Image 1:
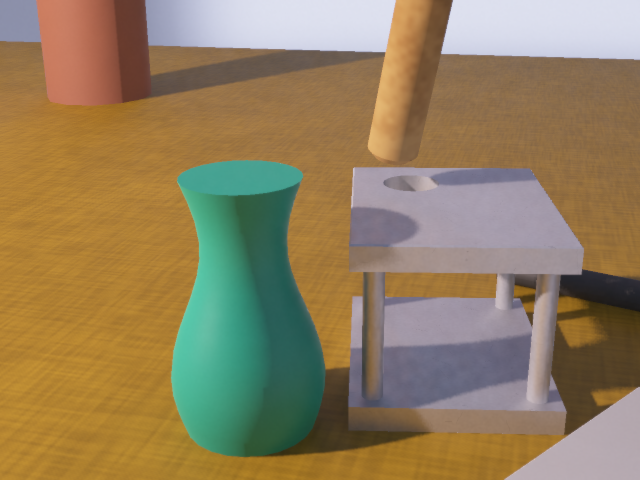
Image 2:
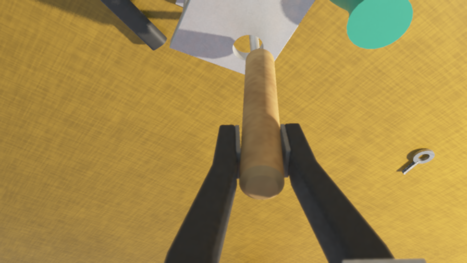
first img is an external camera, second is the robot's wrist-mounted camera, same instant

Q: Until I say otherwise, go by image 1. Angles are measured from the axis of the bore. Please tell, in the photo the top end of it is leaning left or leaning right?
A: right
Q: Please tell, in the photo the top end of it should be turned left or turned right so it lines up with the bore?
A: left
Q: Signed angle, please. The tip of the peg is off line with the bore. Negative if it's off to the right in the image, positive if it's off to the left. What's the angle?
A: 9.8°
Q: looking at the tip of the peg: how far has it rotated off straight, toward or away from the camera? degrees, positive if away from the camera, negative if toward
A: +9.9°
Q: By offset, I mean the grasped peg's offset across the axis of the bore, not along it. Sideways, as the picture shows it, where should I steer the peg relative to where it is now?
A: Further right
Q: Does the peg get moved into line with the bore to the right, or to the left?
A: right
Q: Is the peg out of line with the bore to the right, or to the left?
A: left
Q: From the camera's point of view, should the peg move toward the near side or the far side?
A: Toward the far side.
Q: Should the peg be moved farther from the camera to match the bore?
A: Yes
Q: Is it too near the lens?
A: Yes
